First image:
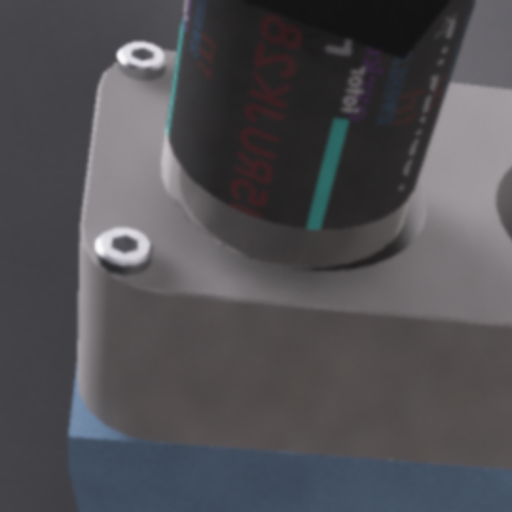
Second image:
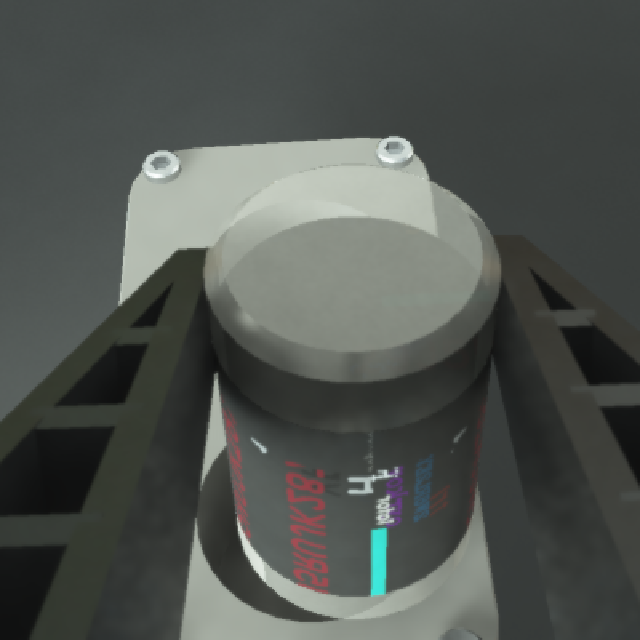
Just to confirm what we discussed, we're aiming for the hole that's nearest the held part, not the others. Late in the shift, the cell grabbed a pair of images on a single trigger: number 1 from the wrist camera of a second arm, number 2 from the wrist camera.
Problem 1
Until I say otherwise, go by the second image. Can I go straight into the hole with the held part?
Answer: Not yet. Swing the held part's tail end 2.9 deg nearer to the camera, pivoting on its leading end. Move the held part 5.2 mm to the left and 3.2 mm further from the camera. Then slide it straight in.
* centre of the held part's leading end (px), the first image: (283, 195)
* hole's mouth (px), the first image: (304, 188)
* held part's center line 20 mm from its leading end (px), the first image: (316, 52)
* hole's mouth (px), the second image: (314, 507)
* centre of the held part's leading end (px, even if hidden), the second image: (354, 516)
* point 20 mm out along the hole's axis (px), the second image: (307, 425)
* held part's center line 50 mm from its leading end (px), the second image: (352, 251)
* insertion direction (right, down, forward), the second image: [0.03, 0.69, 0.73]
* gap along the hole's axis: 2.5 mm
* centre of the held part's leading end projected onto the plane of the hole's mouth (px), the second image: (355, 526)
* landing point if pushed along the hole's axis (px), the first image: (280, 211)
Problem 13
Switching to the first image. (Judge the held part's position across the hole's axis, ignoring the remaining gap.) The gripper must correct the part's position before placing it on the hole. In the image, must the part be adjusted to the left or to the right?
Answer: To the right
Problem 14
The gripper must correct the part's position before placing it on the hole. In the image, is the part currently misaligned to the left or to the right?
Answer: To the left
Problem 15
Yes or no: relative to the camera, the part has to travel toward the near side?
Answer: No
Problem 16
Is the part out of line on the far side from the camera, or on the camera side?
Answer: On the camera side, 5.5 mm.
